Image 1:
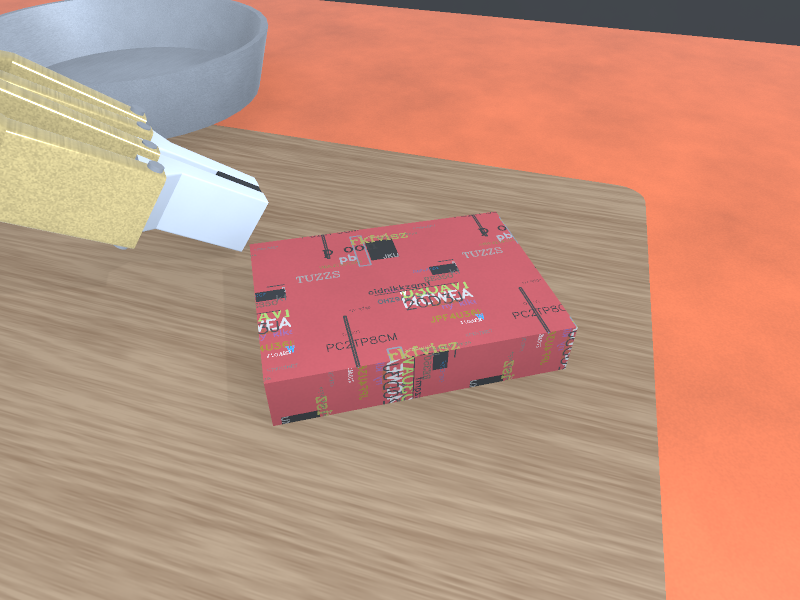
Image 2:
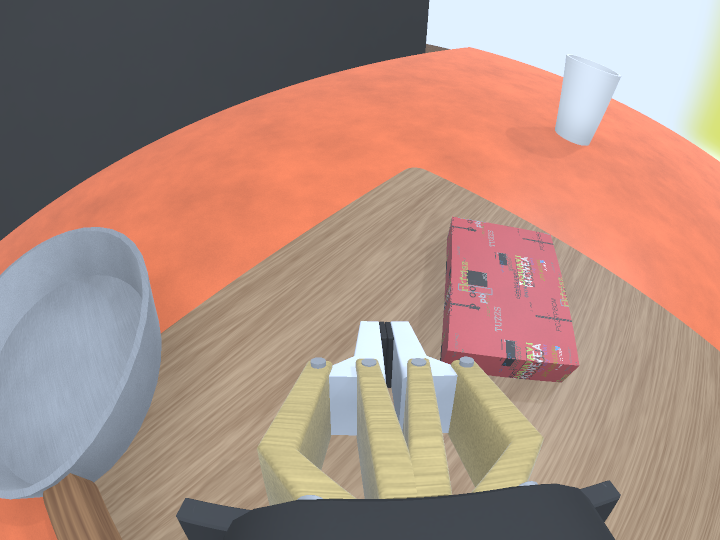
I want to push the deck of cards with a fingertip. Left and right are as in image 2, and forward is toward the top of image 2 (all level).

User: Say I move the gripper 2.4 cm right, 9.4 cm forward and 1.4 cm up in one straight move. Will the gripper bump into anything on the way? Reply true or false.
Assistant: false

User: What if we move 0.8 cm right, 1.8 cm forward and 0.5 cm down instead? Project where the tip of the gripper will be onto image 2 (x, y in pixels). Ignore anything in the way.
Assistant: (399, 318)

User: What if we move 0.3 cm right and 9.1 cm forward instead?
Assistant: (381, 212)
